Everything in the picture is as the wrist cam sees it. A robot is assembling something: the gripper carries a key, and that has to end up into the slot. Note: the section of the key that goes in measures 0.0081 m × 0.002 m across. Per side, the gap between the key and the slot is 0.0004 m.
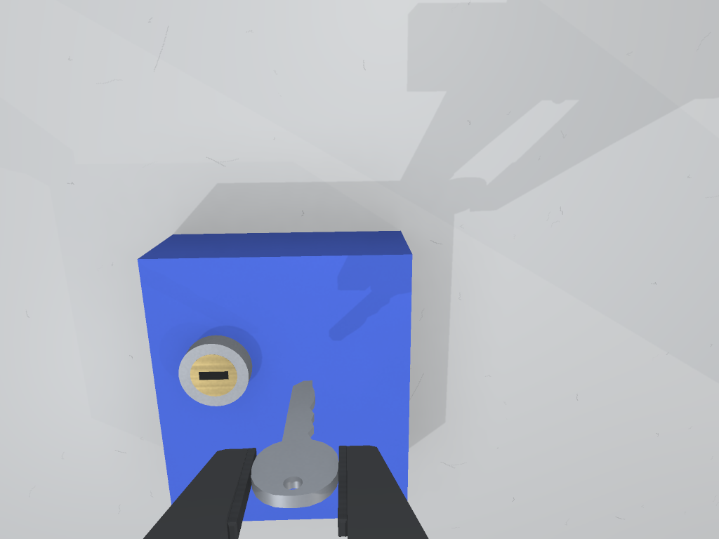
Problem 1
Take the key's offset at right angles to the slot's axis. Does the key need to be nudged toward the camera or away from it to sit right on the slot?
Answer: Away from it

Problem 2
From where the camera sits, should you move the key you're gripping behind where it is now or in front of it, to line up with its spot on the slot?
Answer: Behind

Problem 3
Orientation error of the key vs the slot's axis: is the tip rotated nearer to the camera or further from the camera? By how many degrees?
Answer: 0 deg
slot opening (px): x=213, y=375
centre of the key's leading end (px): x=308, y=383
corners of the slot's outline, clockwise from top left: x=198, y=371, x=228, y=371, x=228, y=379, x=199, y=379
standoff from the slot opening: 8.5 mm
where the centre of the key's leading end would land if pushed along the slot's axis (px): x=310, y=369
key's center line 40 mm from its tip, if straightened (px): x=295, y=477
